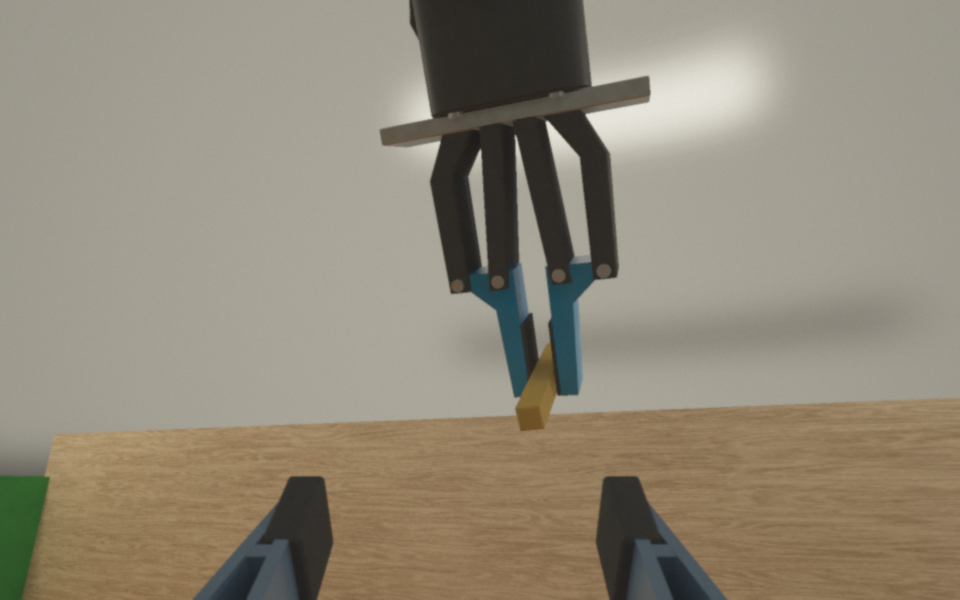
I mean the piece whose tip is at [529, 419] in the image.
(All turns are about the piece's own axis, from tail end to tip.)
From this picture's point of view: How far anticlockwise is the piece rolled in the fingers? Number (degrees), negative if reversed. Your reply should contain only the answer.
5
